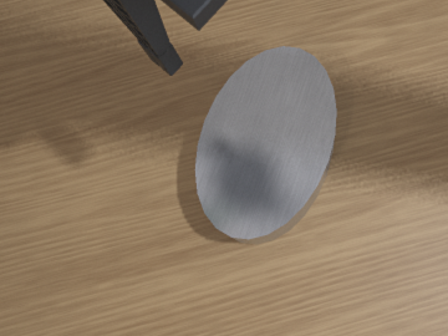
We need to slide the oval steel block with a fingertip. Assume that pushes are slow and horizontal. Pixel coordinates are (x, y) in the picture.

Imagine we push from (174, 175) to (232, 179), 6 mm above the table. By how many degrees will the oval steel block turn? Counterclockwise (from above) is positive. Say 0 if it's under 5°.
13
